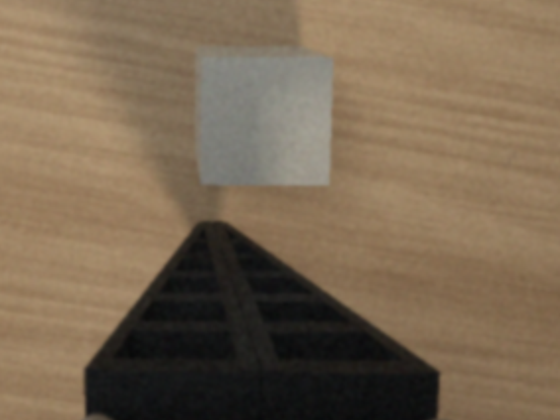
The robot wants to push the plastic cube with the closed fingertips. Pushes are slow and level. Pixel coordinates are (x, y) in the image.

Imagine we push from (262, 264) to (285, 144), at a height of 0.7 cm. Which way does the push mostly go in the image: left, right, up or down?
up

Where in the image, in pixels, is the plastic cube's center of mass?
(256, 109)

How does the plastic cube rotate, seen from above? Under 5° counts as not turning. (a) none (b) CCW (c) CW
b
